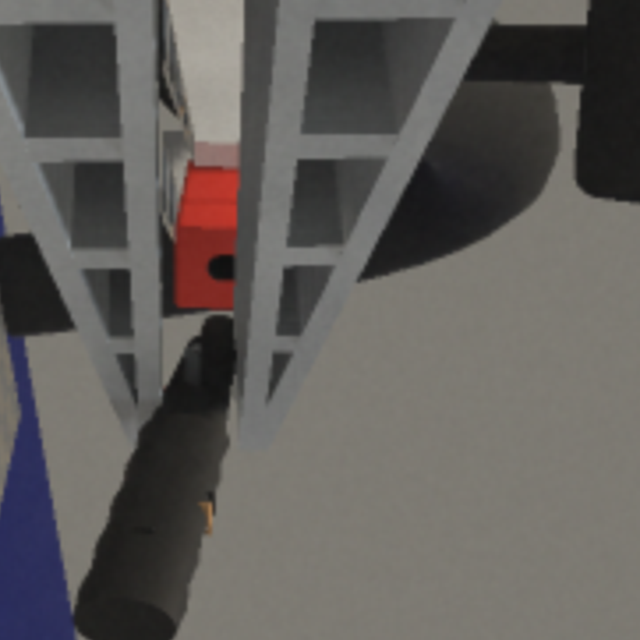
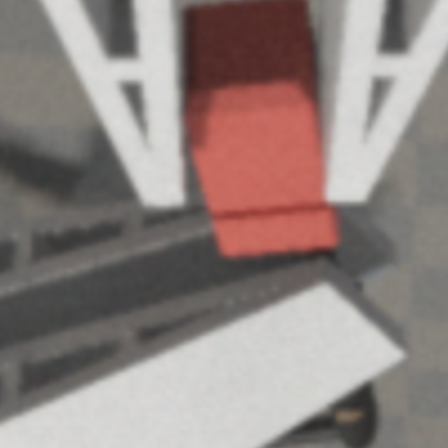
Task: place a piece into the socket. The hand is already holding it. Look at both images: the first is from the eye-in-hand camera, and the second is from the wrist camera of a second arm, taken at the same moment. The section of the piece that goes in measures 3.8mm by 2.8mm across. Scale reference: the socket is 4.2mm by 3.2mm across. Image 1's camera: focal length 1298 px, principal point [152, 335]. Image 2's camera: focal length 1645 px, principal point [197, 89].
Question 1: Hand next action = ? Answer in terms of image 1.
Tilt the piece's back end 6° right, pivoting on its tip. Turn it 2° clockwise, as seen from its back end. Shift the piece 3 mm closer to the camera. Then slide it straight in.

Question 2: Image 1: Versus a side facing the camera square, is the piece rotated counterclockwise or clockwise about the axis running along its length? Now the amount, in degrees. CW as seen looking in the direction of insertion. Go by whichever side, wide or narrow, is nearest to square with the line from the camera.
Can't tell exactly from this view: somewhere between 6° clockwise and 22° counterclockwise. A closer look or another angle would help.
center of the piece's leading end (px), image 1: [220, 325]
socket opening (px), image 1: [225, 268]
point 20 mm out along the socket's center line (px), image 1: [218, 346]
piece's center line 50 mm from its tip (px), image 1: [129, 609]
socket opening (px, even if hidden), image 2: [278, 197]
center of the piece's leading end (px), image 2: [316, 245]
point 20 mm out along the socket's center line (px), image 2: [301, 300]
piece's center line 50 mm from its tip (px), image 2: [356, 416]
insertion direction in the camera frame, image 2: [-0.16, -0.59, -0.79]
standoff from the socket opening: 10 mm
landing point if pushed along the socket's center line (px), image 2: [306, 193]
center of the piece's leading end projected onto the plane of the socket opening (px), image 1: [223, 288]

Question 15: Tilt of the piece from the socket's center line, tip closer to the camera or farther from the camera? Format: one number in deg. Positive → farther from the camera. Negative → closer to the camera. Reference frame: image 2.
-6

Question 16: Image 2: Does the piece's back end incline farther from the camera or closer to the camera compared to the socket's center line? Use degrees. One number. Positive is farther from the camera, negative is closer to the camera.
6
